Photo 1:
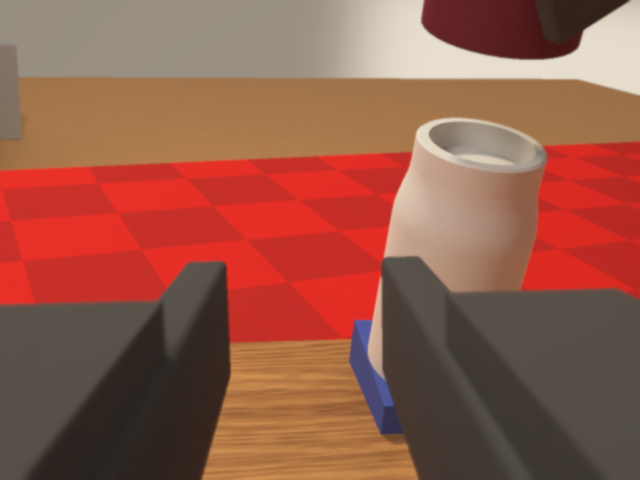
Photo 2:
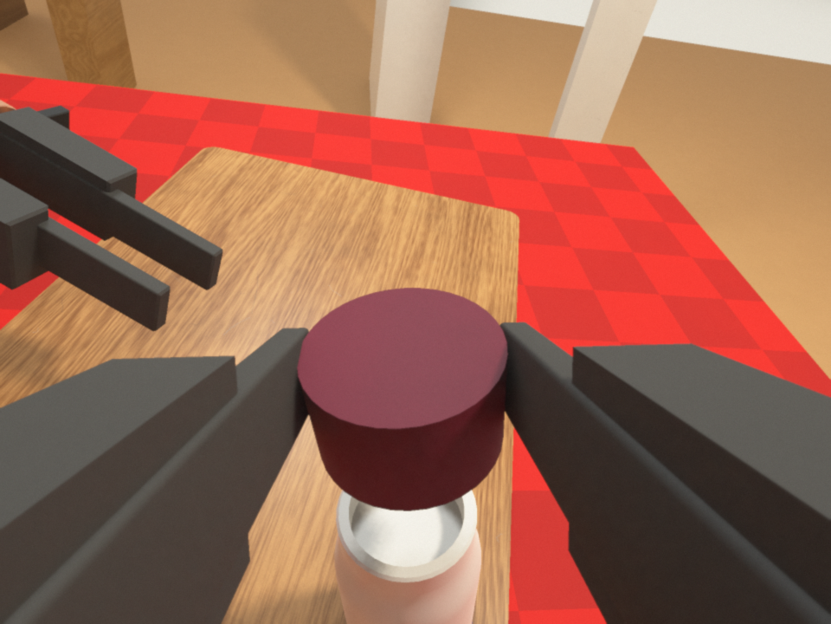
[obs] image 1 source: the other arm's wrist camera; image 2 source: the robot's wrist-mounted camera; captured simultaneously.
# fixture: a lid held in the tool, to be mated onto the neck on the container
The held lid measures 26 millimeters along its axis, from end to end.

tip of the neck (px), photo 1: (481, 141)
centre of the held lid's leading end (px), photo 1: (499, 30)
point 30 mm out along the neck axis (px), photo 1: (504, 44)
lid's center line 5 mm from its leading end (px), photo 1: (503, 13)
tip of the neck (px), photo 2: (406, 508)
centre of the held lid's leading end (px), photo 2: (410, 429)
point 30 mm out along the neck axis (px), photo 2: (404, 444)
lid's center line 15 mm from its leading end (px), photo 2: (406, 385)
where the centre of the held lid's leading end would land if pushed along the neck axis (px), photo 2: (412, 502)
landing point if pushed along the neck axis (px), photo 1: (474, 140)
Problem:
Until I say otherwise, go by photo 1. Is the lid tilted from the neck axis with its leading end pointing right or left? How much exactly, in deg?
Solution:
1° right
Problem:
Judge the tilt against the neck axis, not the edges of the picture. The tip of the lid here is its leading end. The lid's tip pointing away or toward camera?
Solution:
away
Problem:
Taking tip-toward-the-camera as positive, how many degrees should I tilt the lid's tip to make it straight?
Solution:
5 degrees
